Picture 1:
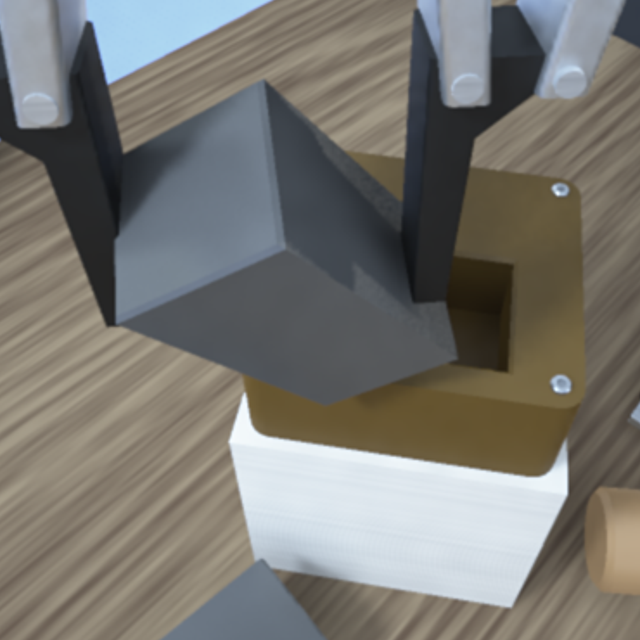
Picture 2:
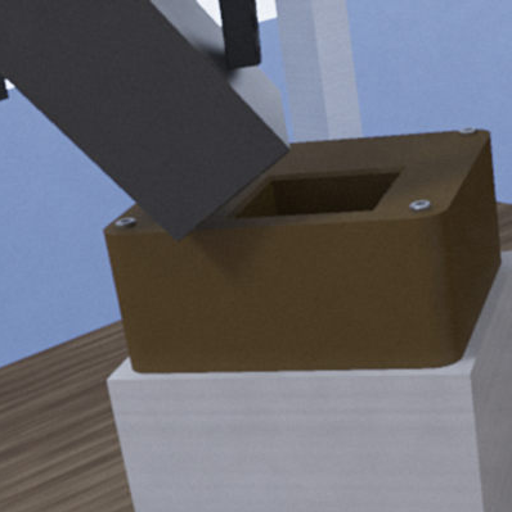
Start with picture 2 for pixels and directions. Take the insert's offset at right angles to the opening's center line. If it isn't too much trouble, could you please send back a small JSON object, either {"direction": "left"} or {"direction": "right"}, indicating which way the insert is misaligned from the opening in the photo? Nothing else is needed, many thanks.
{"direction": "left"}

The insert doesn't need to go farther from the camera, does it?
Yes, it does.

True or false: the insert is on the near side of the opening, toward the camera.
True

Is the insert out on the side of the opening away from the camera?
No

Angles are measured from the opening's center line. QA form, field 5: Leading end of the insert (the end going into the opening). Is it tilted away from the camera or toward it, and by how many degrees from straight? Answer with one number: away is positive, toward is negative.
11°

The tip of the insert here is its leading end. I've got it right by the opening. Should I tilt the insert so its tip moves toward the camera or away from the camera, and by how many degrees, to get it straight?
Tip toward the camera, 11°

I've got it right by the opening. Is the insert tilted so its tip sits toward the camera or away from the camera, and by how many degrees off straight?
Tip away from the camera, 11°

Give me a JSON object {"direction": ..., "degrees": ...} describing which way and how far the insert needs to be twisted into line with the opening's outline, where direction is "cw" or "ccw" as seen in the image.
{"direction": "cw", "degrees": 16}

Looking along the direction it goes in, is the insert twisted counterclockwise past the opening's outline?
Yes.

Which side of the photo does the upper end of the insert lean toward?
The left.
